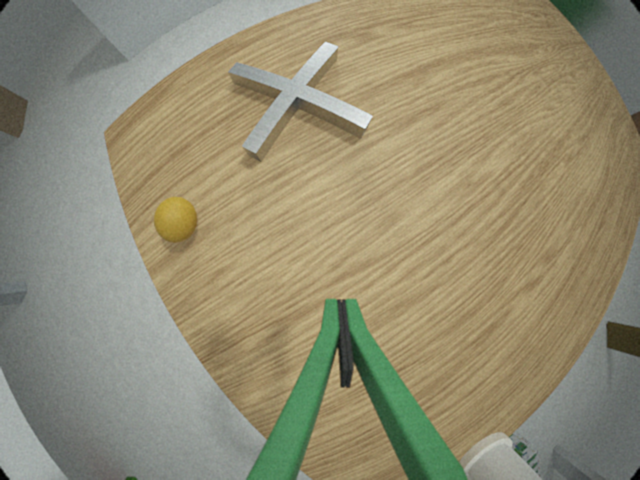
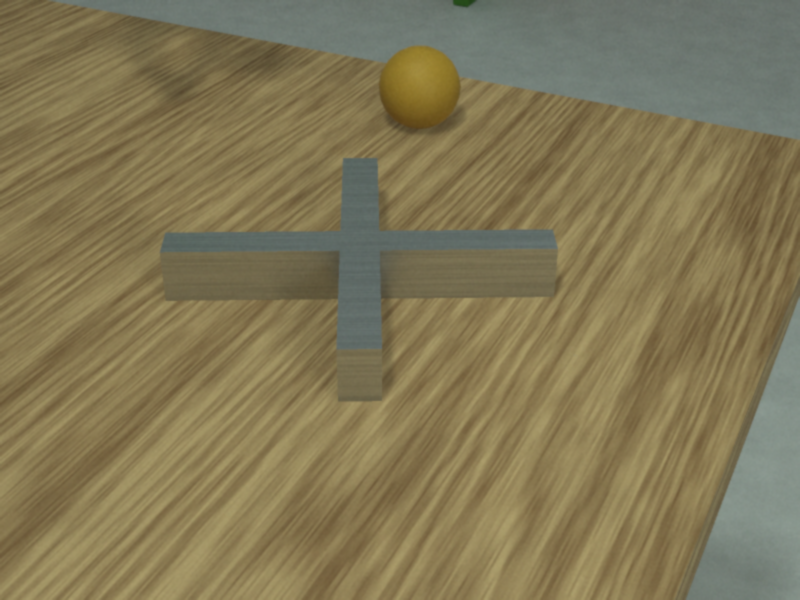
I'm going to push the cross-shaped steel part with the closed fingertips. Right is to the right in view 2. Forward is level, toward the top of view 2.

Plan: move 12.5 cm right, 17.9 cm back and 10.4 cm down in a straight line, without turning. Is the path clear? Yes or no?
No
